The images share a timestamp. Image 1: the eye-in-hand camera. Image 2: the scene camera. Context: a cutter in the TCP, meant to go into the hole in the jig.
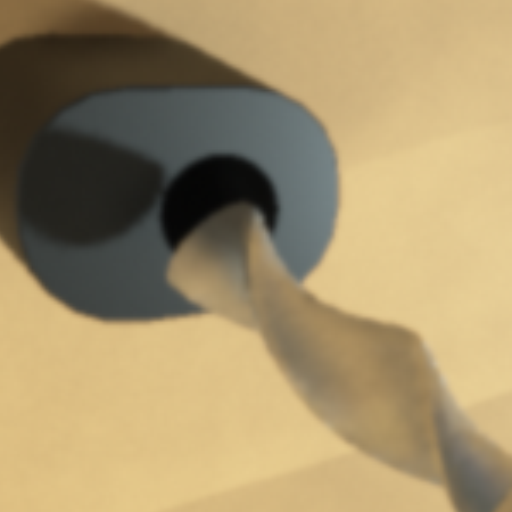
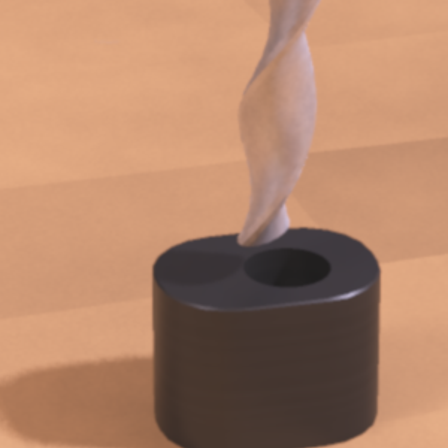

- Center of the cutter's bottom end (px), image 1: [211, 244]
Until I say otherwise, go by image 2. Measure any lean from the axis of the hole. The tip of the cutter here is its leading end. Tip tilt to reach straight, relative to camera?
4° toward the camera.
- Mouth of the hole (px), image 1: [221, 213]
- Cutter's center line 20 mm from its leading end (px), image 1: [313, 330]
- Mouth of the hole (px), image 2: [287, 267]
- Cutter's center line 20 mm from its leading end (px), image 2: [276, 115]
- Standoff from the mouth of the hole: 7 mm
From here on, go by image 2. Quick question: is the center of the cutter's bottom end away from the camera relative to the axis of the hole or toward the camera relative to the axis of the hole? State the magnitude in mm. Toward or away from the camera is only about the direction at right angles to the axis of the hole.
Toward, 2 mm
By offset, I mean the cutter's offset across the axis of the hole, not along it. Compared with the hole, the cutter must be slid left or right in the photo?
Right
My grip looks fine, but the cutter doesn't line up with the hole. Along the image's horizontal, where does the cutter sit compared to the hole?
To the left of it.
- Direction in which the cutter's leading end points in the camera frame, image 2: [-0.09, 0.86, 0.50]
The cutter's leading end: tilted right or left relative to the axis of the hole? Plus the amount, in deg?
Left, 5°
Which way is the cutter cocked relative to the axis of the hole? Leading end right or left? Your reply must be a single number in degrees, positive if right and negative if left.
-5
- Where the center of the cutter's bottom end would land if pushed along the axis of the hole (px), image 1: [185, 223]
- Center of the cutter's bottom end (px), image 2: [263, 231]
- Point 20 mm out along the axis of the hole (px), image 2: [288, 148]
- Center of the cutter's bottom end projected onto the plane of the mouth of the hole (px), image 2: [263, 272]
